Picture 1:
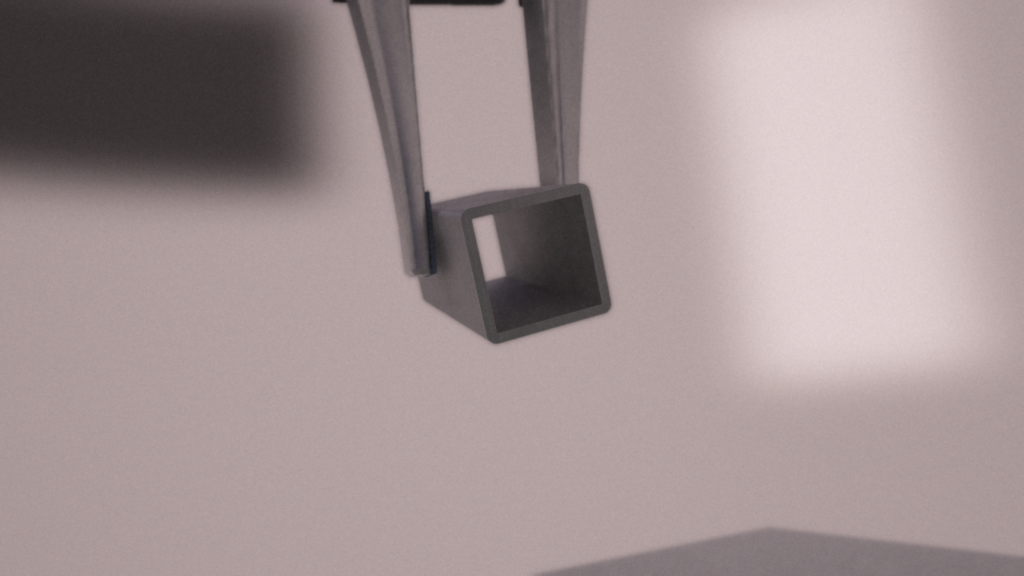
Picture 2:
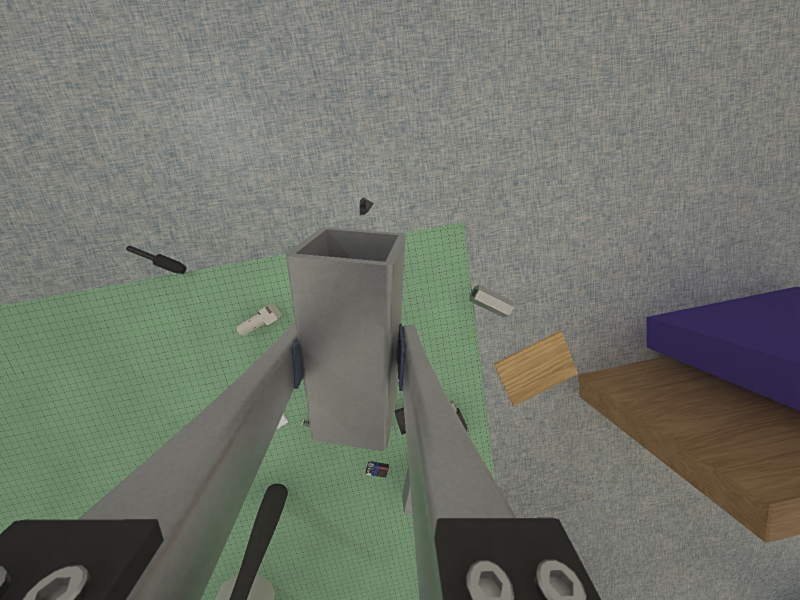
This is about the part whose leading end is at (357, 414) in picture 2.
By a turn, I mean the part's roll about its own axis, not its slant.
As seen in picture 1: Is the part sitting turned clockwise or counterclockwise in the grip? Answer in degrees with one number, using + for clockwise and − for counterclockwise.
-10

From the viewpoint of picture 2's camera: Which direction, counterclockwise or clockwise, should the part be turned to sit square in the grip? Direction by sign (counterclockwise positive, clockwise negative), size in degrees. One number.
10
